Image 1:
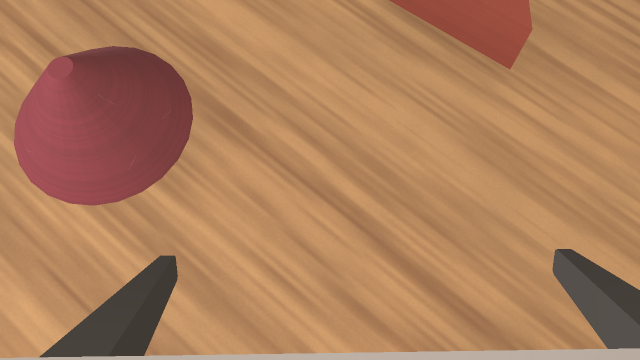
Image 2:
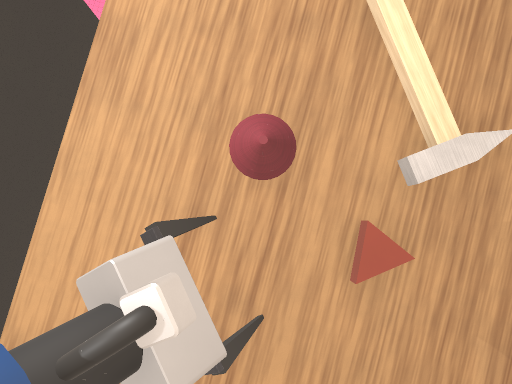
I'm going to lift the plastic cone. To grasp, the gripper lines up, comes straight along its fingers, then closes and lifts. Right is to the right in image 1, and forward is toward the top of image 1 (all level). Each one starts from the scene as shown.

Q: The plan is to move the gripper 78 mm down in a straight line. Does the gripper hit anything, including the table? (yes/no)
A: yes

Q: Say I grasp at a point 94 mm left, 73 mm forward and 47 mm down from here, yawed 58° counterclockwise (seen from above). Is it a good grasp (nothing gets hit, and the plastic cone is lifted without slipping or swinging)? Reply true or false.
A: false
